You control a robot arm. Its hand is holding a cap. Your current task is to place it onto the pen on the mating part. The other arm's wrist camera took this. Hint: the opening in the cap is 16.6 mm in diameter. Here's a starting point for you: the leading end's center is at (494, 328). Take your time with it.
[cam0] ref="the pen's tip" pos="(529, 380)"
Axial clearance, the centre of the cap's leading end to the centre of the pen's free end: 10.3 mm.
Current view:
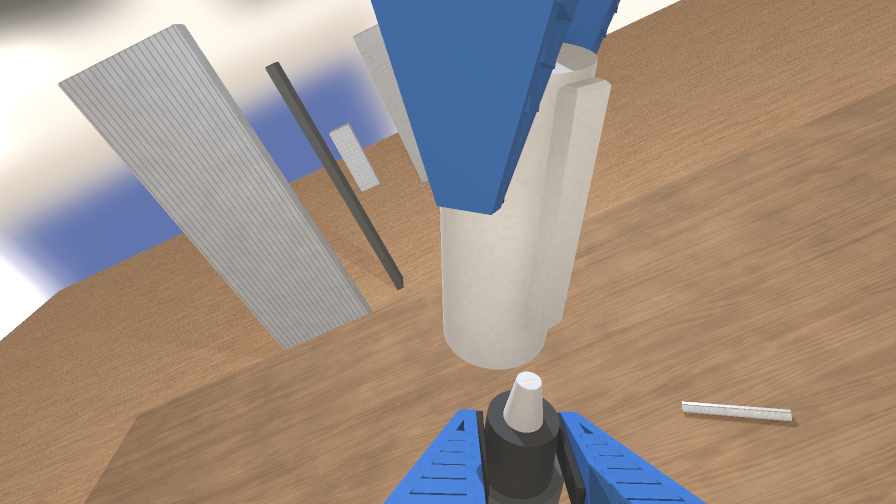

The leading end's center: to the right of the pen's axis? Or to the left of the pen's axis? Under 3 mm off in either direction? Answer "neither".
left
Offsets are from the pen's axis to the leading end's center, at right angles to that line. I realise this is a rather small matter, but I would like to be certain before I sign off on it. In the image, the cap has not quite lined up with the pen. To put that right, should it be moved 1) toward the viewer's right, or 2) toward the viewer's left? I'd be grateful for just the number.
1
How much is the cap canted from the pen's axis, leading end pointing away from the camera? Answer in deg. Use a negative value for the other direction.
10
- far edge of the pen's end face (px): (529, 371)
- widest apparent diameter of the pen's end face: 26 px
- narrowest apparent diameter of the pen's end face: 17 px
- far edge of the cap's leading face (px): (500, 295)
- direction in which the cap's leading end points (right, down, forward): [0.01, 0.80, 0.60]
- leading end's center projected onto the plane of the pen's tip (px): (489, 372)
